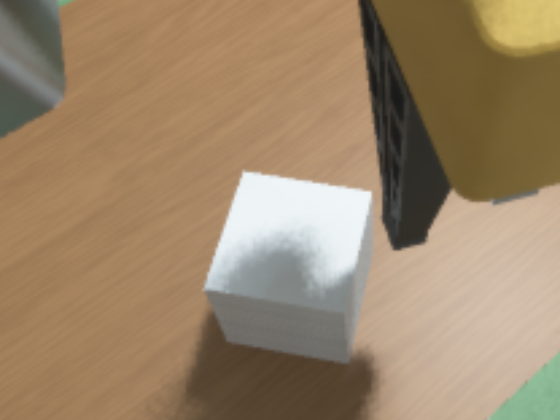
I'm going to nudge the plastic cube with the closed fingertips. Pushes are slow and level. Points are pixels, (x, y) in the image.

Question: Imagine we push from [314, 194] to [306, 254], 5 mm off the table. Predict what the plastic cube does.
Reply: It slides along with almost no turn.
